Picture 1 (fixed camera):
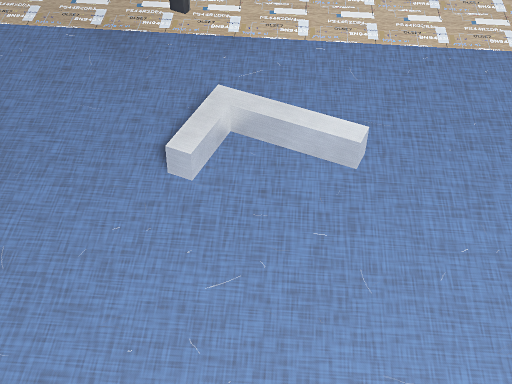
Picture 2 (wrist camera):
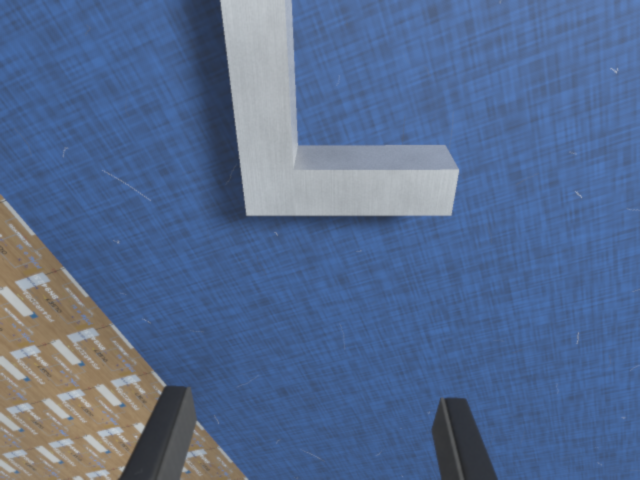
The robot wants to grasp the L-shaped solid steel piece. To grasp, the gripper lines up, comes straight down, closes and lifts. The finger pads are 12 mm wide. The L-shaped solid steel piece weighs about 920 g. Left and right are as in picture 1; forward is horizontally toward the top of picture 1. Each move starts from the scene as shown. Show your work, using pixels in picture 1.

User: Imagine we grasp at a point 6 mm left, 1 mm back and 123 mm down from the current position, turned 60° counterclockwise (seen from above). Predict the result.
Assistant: Open fingertips: [184, 111] and [218, 148]
Their height above the table: 7 mm
Way in: clear.
The fingers overlap it by 20 mm from their tips.
Width at the pads: 30 mm
Once gripped, the pads press on it about 25° from head-on.
Weight: about 920 g
Center of mass: [256, 129], 41 mm horizontally from the middle of where it's gripped
That's more twist than the pads can resist.
Answer: It swings in the fingers, since they grip too far from its center of mass.

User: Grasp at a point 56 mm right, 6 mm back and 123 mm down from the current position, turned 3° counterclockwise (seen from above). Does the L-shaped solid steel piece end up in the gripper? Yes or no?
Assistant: Open fingertips: [262, 154] and [289, 115]
Their height above the table: 7 mm
Way in: clear.
The fingers overlap it by 20 mm from their tips.
Width at the pads: 21 mm
Once gripped, the pads press on it head-on.
Weight: about 920 g
Center of mass: [256, 129], 20 mm horizontally from the middle of where it's gripped
The pads can hold that.
Answer: Yes

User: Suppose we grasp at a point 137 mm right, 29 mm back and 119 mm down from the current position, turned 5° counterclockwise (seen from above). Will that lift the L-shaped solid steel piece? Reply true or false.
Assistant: Open fingertips: [369, 171] and [388, 128]
Their height above the table: 11 mm
Way in: clear.
Between the pads: nothing. They close 5 mm to the side of it.
Answer: false

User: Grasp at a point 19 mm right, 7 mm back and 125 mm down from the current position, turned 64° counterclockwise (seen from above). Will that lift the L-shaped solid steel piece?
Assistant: Open fingertips: [212, 118] and [252, 154]
Their height above the table: 5 mm
Way in: a finger hits the L-shaped solid steel piece at [217, 95].
Answer: No
